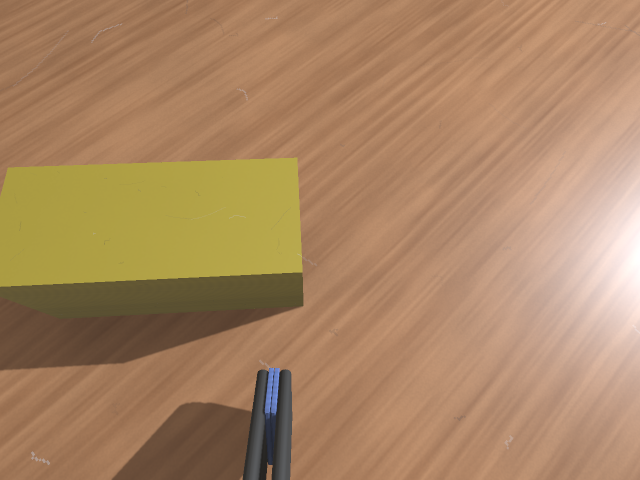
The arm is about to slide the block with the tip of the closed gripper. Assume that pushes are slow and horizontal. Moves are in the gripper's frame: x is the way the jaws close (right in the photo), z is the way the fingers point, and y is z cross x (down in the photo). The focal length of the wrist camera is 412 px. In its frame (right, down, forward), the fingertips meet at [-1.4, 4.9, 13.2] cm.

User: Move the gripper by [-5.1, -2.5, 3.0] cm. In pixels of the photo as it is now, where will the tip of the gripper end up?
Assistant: [132, 278]

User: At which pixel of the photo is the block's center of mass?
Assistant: [170, 243]

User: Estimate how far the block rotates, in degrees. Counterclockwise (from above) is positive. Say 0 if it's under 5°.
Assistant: -19
